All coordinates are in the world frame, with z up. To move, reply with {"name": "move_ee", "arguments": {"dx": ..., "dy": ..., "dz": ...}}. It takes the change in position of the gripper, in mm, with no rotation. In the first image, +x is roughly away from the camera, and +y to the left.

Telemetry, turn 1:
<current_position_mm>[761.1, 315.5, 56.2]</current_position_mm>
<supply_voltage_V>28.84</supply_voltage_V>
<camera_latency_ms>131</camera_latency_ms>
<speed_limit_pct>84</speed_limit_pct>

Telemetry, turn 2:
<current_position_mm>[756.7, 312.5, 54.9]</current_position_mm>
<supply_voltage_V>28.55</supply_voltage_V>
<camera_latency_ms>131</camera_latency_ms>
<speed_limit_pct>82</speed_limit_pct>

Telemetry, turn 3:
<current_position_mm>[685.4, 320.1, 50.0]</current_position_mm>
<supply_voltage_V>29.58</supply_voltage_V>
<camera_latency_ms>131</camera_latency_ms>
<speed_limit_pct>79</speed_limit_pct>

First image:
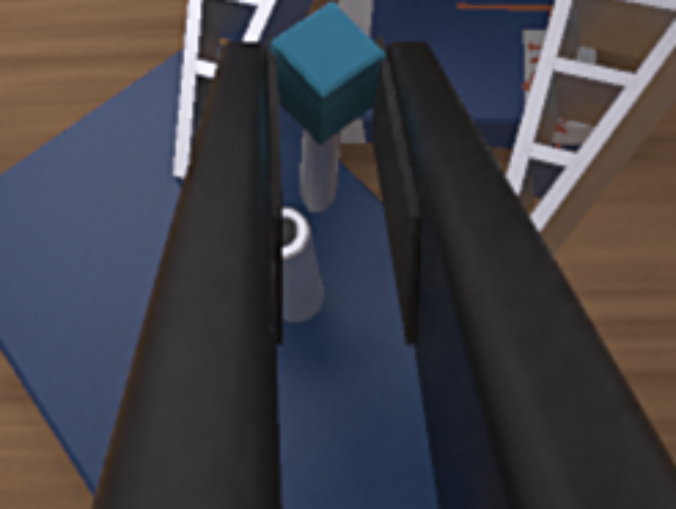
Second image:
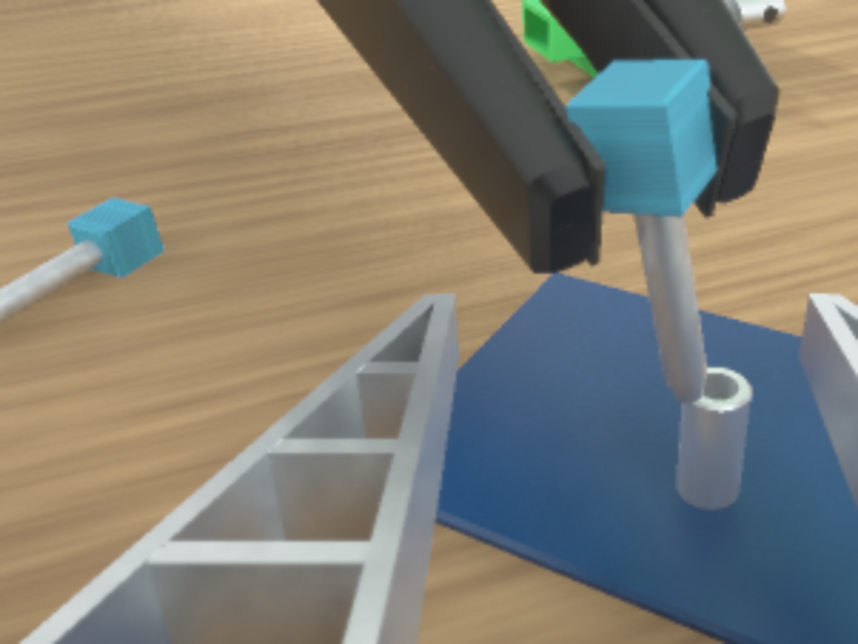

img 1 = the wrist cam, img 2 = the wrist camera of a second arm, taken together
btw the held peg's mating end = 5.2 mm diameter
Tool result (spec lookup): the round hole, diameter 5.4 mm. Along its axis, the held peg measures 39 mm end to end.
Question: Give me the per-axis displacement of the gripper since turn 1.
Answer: [-75.7, 4.6, -6.2]
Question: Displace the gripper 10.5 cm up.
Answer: {"name": "move_ee", "arguments": {"dx": 0.0, "dy": 0.0, "dz": 105.0}}
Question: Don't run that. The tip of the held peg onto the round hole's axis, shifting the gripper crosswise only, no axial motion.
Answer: {"name": "move_ee", "arguments": {"dx": -2.1, "dy": 6.1, "dz": 0.0}}
